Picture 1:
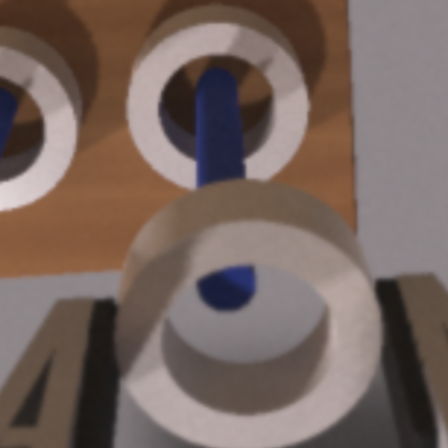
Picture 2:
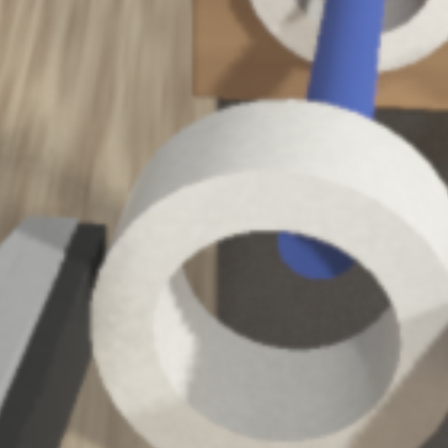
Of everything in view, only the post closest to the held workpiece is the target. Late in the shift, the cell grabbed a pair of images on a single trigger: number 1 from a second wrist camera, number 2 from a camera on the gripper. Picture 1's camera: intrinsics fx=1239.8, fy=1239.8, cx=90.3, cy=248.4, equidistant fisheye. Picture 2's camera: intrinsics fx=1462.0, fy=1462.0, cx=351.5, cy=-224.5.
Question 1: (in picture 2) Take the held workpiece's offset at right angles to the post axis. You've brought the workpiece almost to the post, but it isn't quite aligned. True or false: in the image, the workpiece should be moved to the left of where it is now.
False
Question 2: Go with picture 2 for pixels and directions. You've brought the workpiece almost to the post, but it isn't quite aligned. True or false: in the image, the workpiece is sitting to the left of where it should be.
True
